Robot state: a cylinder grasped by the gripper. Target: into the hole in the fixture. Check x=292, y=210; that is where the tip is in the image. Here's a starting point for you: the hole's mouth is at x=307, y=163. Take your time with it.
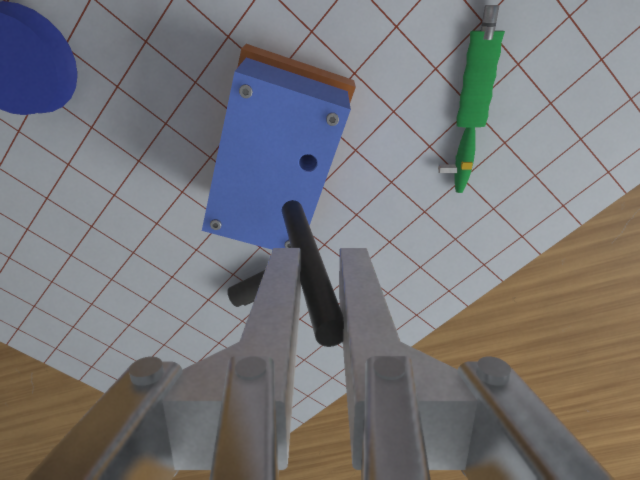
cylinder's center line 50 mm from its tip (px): x=320, y=298
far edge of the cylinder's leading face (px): x=291, y=219
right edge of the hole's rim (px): x=316, y=164
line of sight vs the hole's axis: 22°
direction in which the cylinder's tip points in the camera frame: [-0.18, -0.46, 0.87]
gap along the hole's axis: 40.3 mm
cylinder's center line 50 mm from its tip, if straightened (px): x=278, y=311
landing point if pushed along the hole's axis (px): x=298, y=163
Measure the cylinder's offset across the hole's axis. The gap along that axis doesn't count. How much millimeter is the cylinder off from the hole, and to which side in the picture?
3.7 mm to the left
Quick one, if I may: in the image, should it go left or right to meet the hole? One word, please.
right
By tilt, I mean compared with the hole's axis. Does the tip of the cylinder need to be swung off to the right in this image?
Yes.
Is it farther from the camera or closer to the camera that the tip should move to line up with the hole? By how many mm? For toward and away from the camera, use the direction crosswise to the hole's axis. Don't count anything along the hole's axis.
closer, 0.5 mm
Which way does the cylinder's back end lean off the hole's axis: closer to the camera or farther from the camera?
closer
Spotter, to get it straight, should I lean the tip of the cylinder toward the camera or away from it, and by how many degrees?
Toward the camera, 5°
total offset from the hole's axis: 3.8 mm
